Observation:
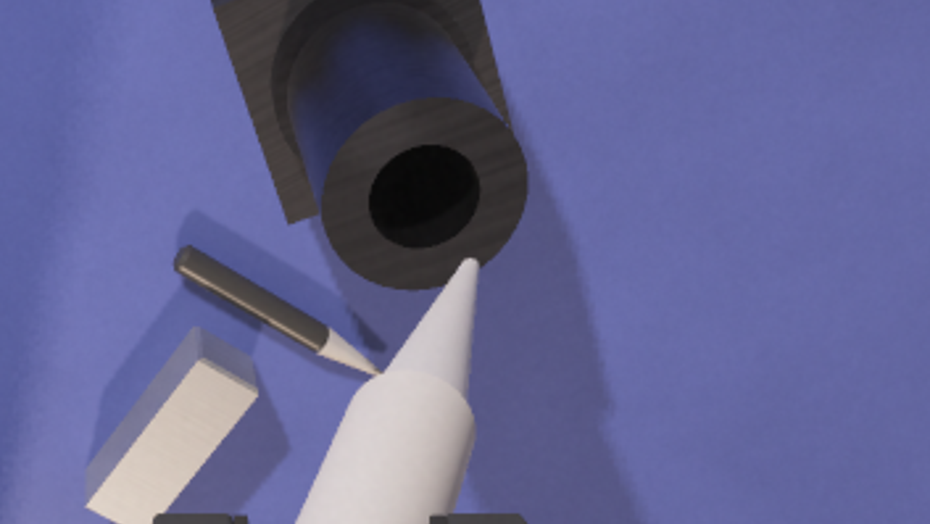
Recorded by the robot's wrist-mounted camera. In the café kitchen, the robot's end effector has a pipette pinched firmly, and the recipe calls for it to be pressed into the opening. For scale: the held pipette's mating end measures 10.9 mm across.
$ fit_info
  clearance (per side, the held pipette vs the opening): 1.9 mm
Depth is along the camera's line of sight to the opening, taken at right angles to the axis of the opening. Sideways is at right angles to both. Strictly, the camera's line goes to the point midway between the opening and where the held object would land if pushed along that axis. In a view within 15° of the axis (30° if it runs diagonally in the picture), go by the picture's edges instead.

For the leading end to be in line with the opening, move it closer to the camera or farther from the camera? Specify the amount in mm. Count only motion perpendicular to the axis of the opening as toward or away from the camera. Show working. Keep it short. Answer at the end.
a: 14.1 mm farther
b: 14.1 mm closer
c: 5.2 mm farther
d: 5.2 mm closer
Leading end at (470, 266), opening at (424, 197)
Gap along the axis ≈ 13.2 mm
Pushed straight in, it lands at (449, 224)
Its miss has a component of 35.1 px farther from the camera
Scale that way ≈ 6.71 px/mm
Offset = 35.1 / 6.71 = 5.2 mm
So: d
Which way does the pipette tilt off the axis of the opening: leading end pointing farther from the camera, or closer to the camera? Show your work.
Leading end at (470, 266)
50 mm back along its center line: (396, 462)
If it were straight, that would be at (576, 485)
The difference has a component of 74.6 px closer to the camera
At about 8.15 px/mm, that's 74.6 / 8.15 = 9.2 mm
Its tail end leans asin(9.2 / 50) = 11° that way, so its leading end points farther from the camera
So: Farther
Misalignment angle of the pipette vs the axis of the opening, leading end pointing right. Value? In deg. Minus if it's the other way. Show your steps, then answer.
Leading end at (470, 266)
50 mm back along its center line: (396, 462)
If it were straight, that would be at (576, 485)
The difference has a component of 151.6 px left
At about 10.3 px/mm, that's 151.6 / 10.3 = 14.7 mm
Its tail end leans asin(14.7 / 50) = 17° that way, so its leading end points right
So: 17
